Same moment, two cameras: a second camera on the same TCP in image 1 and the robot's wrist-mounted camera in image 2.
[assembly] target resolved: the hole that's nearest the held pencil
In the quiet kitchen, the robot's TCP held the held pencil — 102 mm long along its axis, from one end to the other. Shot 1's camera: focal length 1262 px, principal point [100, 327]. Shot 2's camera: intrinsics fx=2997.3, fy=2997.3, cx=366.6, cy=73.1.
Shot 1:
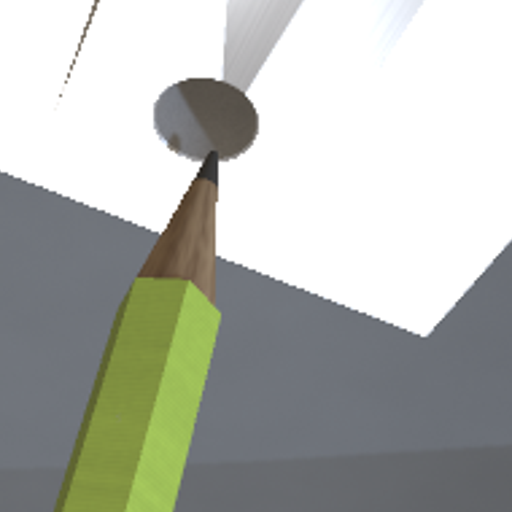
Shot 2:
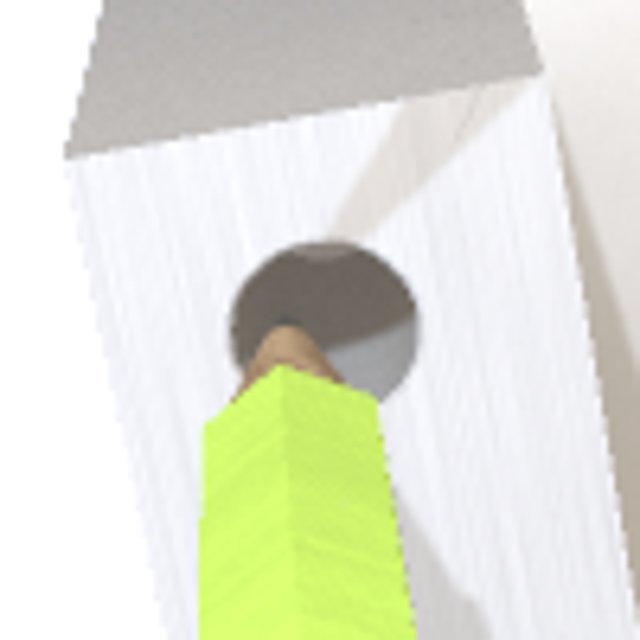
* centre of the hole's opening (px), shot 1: [205, 121]
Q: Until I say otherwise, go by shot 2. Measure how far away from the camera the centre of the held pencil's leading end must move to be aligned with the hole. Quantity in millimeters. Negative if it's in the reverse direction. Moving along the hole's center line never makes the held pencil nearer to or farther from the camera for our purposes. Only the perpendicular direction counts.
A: 1.6
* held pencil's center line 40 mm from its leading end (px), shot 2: [306, 576]
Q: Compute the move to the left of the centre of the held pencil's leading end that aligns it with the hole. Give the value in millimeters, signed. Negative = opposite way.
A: -2.5
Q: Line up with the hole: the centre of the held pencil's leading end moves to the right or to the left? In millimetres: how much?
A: right, 2.5 mm
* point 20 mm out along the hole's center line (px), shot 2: [330, 458]
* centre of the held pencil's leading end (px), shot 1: [213, 154]
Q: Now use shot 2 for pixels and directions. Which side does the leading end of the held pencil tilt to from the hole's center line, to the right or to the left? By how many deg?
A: left, 2°
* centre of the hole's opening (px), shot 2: [325, 333]
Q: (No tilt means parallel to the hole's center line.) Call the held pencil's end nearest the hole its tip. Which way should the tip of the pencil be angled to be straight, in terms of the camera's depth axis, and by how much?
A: Toward the camera, 2°
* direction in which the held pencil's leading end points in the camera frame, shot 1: [0.24, -0.74, 0.63]
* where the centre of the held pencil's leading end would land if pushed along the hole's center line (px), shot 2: [285, 309]
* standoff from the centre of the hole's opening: 2.2 mm
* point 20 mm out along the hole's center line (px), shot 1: [176, 245]
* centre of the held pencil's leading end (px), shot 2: [285, 321]
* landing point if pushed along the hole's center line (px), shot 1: [216, 141]
